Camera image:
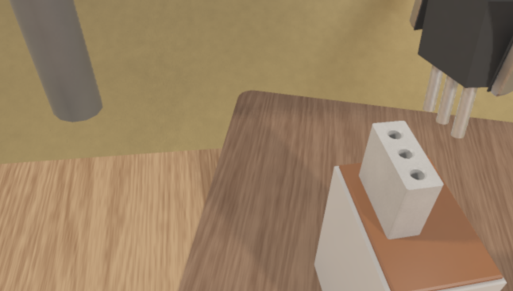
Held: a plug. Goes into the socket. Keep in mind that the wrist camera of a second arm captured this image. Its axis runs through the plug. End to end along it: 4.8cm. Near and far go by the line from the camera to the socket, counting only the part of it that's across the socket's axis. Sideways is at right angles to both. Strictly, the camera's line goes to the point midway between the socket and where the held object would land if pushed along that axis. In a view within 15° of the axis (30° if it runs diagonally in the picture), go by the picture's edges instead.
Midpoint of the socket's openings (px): (405, 152)
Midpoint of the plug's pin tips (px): (442, 121)
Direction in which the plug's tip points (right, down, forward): [-0.05, 0.83, 0.55]
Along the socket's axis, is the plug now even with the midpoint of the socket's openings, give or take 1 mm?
No
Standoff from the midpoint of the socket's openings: 14.3 mm
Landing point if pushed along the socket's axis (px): (430, 148)
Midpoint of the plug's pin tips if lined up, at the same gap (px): (415, 125)
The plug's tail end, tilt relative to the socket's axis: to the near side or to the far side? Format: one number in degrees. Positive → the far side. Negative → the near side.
12.3
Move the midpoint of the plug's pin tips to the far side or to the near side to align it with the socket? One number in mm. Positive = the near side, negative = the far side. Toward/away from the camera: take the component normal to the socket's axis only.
7.7
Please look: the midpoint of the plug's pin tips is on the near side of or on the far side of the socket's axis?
Far side
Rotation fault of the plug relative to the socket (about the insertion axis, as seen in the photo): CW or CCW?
CW
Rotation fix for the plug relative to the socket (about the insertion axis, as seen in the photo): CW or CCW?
CCW
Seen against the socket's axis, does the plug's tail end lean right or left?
Left
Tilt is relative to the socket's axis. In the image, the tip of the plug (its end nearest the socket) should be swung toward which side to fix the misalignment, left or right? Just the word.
left
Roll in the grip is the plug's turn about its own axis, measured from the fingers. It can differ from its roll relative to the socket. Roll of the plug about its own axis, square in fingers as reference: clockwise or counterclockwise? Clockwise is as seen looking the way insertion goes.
Clockwise
